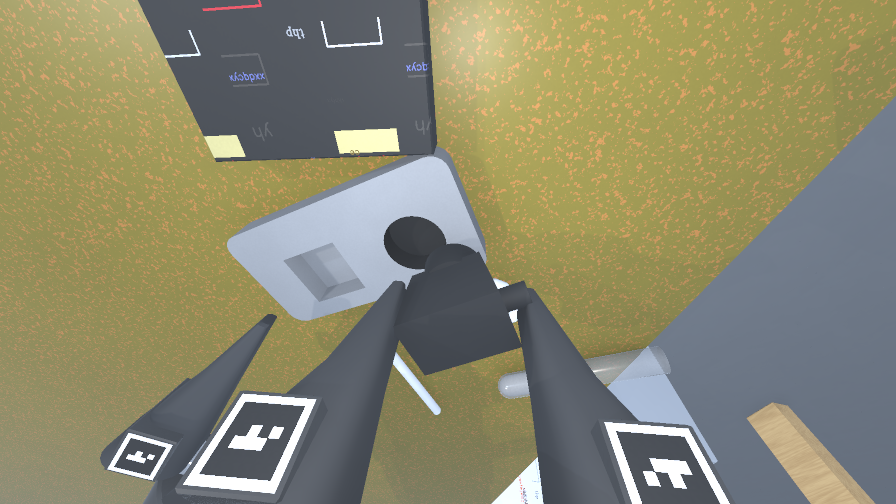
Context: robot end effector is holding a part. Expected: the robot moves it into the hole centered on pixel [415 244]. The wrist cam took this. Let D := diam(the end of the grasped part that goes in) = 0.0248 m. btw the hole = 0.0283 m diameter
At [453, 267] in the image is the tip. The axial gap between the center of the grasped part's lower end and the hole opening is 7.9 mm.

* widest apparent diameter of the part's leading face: 54 px
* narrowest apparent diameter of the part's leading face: 45 px
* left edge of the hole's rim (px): [383, 239]
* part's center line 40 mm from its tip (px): [458, 336]
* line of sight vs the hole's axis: 34 deg
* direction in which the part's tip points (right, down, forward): [-0.02, -0.51, 0.86]
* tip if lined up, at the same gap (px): [412, 254]
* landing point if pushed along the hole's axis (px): [454, 256]
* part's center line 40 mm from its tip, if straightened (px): [448, 341]

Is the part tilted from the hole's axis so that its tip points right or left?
left

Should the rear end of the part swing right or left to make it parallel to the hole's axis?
left

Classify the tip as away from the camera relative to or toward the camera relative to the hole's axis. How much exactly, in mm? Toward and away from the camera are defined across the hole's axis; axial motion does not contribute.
away, 3.1 mm

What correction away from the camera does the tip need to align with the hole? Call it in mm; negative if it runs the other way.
-3.1

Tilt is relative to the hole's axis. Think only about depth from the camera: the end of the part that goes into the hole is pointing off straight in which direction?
Away from the camera

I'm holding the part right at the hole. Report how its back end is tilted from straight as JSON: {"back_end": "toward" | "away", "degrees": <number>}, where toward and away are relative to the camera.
{"back_end": "toward", "degrees": 4}
